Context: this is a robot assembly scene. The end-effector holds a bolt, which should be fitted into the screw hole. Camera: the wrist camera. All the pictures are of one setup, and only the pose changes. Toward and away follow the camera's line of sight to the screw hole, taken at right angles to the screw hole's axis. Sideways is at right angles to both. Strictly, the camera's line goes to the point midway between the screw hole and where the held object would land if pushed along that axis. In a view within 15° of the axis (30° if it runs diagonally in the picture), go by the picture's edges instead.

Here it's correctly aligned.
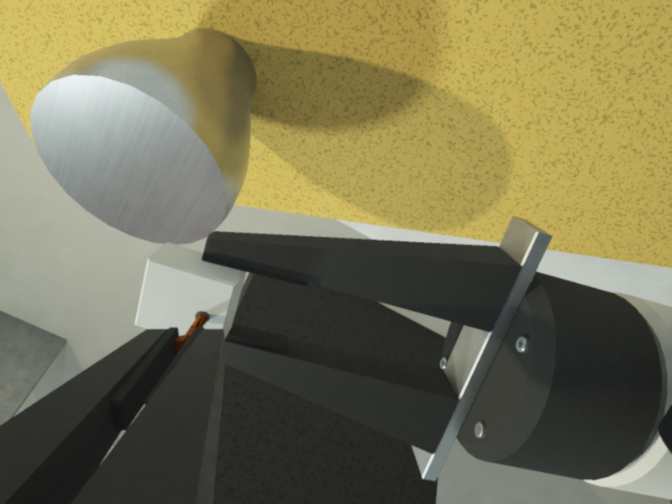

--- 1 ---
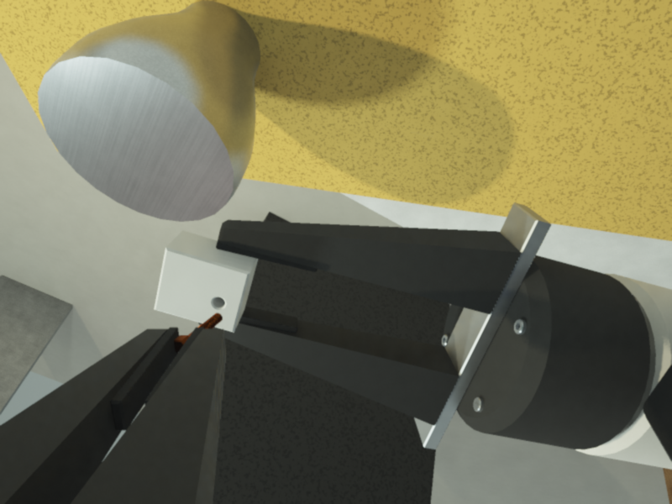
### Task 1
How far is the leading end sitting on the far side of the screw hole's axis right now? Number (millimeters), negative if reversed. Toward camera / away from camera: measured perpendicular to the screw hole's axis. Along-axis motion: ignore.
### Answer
-2.3
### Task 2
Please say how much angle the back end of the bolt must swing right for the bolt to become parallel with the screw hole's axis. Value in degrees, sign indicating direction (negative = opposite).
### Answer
16
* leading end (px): (218, 317)

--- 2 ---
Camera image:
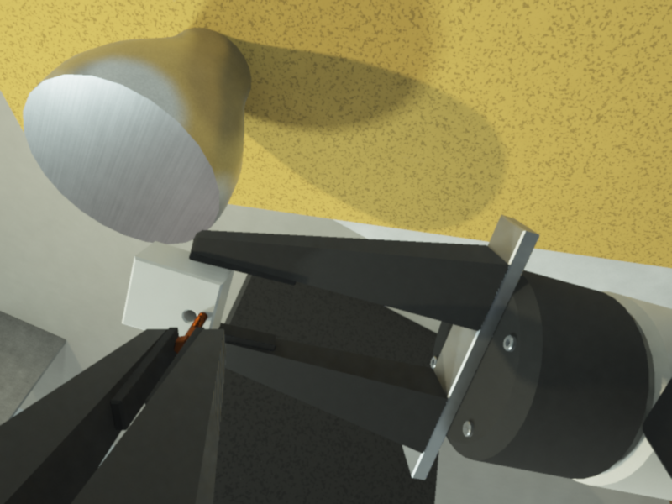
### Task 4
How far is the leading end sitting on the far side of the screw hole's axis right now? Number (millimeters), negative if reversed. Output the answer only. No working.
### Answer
-2.8
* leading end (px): (203, 316)

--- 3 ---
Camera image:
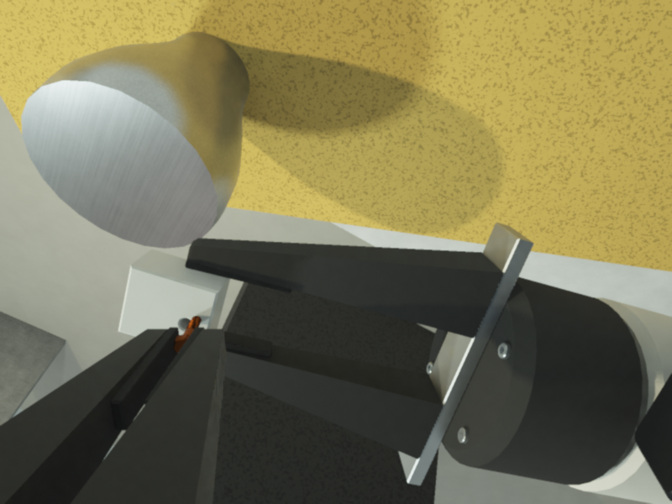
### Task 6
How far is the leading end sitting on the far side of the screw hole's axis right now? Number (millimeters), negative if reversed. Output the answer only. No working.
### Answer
-3.5
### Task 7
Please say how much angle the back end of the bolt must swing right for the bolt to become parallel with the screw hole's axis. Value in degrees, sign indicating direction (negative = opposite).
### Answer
-3
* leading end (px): (196, 319)

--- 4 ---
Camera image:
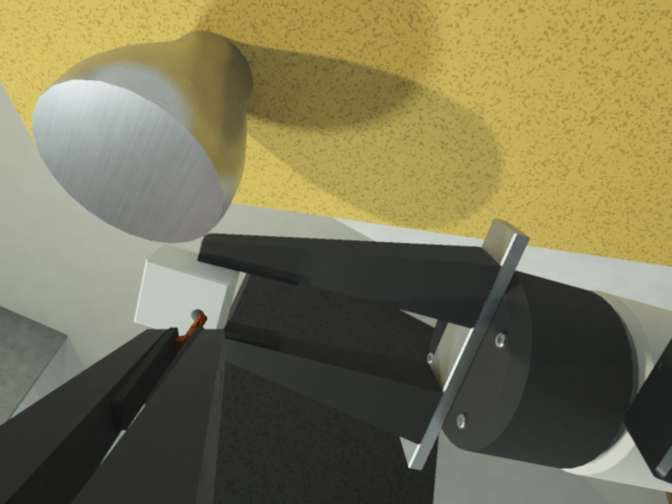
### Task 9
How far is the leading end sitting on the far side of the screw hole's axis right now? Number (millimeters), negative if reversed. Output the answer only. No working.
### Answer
-4.8
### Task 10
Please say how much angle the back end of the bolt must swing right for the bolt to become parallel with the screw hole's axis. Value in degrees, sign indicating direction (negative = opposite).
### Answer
0
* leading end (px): (202, 318)

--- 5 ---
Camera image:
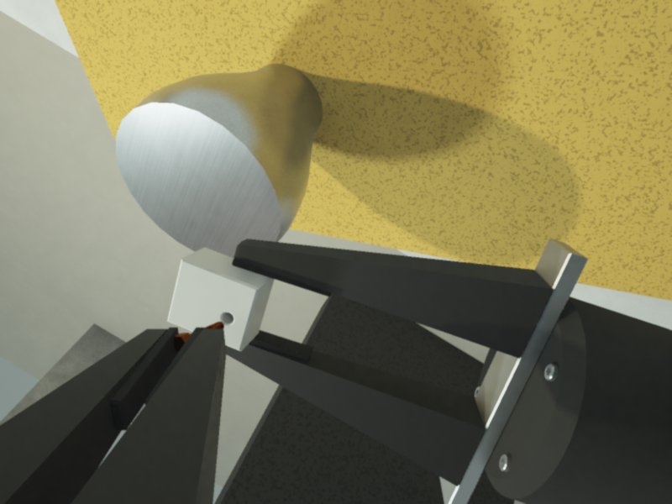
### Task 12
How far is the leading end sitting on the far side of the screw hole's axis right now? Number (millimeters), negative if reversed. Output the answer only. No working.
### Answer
-1.7
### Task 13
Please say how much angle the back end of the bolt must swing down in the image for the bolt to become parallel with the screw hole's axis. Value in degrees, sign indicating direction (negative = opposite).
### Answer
11
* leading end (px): (220, 325)

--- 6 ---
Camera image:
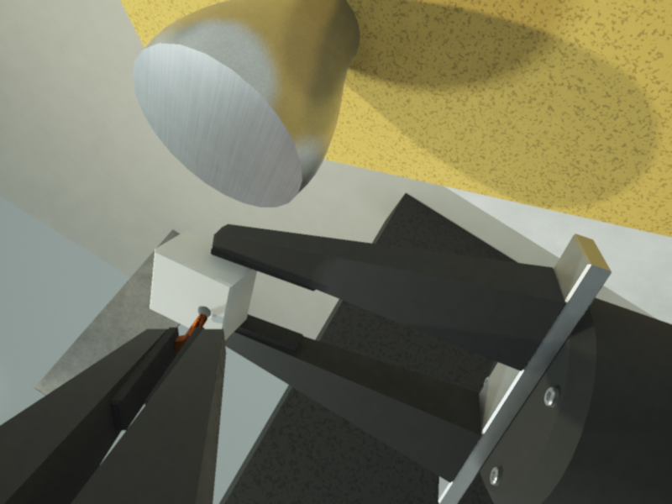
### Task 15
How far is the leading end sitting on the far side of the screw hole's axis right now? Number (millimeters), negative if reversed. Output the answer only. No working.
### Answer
0.9
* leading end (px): (202, 318)
